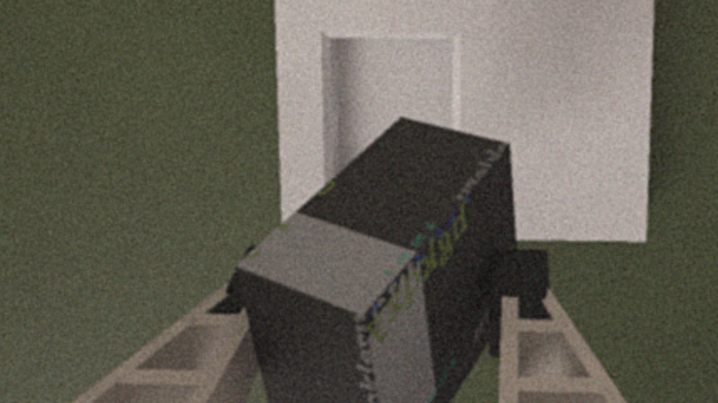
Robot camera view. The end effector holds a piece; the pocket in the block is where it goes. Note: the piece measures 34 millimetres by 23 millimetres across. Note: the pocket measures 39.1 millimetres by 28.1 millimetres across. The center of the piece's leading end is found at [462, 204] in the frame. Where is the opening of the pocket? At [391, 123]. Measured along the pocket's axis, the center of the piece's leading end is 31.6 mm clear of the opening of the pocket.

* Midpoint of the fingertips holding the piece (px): [398, 263]
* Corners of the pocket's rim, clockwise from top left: [328, 39], [452, 40], [452, 204], [332, 203]
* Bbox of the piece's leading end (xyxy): [404, 117, 518, 288]
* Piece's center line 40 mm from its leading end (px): [328, 365]
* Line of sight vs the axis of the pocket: 19.9 deg
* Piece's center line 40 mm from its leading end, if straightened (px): [443, 323]
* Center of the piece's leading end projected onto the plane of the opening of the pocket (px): [471, 147]
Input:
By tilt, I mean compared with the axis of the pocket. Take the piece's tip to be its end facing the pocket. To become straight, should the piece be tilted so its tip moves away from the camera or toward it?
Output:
It should be tilted so its tip moves away from the camera.
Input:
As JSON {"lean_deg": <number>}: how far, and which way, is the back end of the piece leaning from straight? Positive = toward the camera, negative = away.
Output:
{"lean_deg": -23.8}
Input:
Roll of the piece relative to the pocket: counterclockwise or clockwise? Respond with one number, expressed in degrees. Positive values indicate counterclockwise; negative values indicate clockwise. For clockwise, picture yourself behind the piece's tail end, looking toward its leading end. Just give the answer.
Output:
0.0
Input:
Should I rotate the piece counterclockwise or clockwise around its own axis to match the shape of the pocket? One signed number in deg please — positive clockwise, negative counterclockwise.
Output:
0.0
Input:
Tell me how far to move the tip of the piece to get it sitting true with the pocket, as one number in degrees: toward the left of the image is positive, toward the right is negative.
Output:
20.1°
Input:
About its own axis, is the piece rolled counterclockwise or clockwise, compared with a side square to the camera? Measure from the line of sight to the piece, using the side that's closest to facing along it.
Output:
Counterclockwise
